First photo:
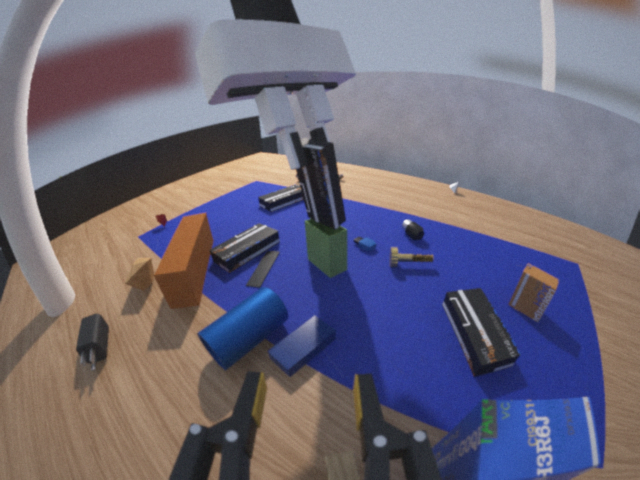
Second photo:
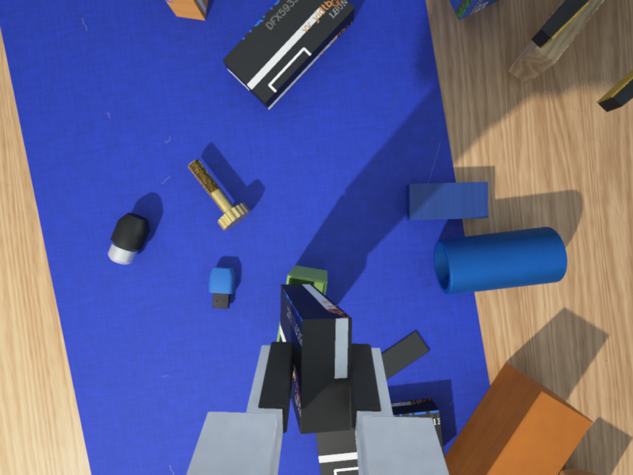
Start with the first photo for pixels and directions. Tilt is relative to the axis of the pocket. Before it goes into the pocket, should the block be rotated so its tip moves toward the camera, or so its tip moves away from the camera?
It should be rotated so its tip moves toward the camera.
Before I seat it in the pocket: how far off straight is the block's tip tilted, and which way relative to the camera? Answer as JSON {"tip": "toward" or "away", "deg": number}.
{"tip": "away", "deg": 9}
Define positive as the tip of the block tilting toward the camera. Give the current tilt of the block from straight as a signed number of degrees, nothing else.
-9
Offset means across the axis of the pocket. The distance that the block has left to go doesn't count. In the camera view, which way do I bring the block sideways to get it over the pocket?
To the left
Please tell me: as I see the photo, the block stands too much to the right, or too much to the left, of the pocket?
Too much to the right
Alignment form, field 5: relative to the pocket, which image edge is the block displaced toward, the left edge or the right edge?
Right edge
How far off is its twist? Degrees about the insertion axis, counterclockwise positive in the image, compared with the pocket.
+8
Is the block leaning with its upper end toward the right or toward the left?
Its upper end is leaning toward the left.
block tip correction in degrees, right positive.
-8
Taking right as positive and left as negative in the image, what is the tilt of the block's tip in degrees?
8°
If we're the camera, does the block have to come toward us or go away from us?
toward us
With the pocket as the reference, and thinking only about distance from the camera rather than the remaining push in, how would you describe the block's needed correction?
Closer to the camera
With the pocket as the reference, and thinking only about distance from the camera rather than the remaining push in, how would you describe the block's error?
Further from the camera than the target
